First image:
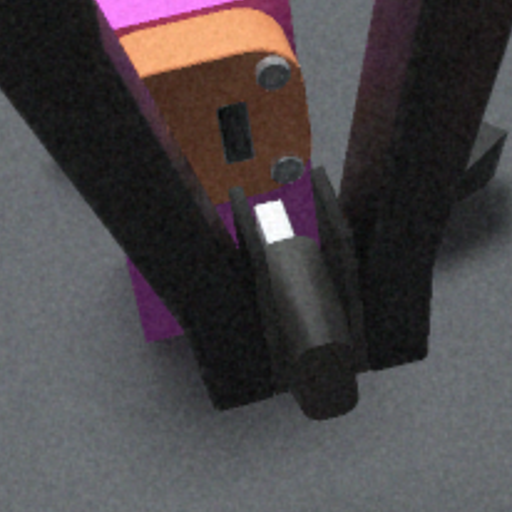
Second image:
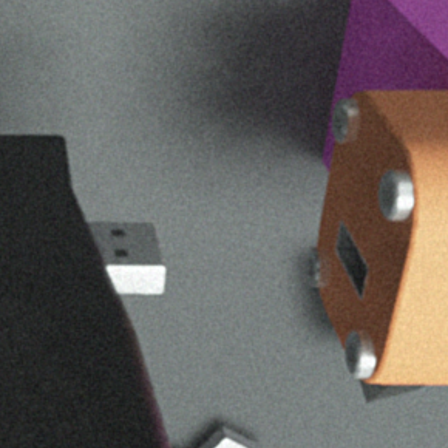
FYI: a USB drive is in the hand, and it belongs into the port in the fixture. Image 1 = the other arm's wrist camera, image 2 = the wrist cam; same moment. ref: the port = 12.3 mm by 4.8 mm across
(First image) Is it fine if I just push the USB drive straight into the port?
Yes. It's lined up and straight, so push it straight in.
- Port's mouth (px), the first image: (235,133)
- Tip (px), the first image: (271,230)
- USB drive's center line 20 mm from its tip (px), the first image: (303,315)
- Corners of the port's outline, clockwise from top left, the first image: (217,108), (244,102), (253,157), (227,163)
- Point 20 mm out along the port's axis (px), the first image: (262,204)
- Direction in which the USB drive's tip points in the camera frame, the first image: [-0.18, -0.54, 0.82]
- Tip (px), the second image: (159,256)
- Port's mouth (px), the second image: (351,258)
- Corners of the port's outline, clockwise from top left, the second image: (341,221), (368,268), (361,298), (336,249)
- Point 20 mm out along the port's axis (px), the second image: (206,257)
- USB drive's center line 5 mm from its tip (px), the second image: (123,256)
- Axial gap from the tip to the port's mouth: 26.6 mm
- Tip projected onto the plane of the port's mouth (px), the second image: (351,258)
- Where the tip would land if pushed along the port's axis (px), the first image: (235,133)
